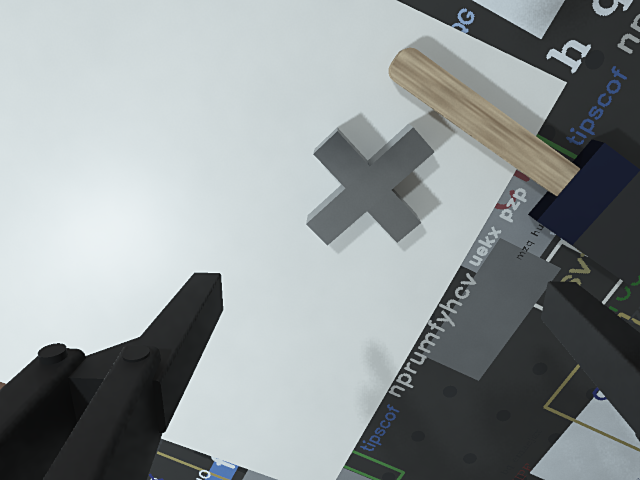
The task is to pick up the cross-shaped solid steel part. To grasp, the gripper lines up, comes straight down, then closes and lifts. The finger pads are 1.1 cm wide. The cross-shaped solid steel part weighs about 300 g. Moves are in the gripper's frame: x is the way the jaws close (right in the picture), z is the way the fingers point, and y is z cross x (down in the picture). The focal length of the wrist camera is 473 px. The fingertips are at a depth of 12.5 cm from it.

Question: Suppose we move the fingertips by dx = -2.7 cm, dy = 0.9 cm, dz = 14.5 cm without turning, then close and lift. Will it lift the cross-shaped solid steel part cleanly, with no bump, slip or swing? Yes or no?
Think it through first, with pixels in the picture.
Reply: Open fingertips: (234, 191) and (385, 194)
Their height above the table: 0.9 cm
Way in: a finger hits the cross-shaped solid steel part at (400, 207).
Answer: No
